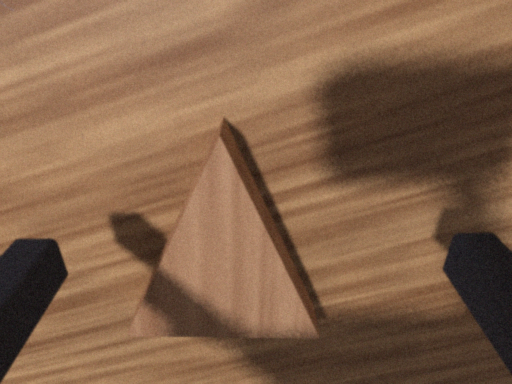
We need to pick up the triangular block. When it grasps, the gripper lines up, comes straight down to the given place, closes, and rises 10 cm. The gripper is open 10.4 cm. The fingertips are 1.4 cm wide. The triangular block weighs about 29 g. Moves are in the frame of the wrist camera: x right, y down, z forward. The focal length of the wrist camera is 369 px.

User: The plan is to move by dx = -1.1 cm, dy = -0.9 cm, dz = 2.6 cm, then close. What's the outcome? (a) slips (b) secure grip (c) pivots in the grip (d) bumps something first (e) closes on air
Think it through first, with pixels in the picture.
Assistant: Open fingertips: [71, 215] and [375, 211]
Their height above the table: 0.5 cm
Way in: clear.
The fingers overlap it by 1.2 cm from their tips.
Width at the pads: 3.4 cm
Once gripped, the pads press on it about 25° from head-on.
Weight: about 29 g
Center of mass: [224, 268], 2.1 cm horizontally from the middle of where it's gripped
The pads can hold that.
Answer: b

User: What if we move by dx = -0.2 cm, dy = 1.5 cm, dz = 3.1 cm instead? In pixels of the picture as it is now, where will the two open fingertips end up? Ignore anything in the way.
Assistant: [105, 281] and [395, 278]

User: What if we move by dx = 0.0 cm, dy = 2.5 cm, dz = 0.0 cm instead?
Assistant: [64, 346] and [445, 341]
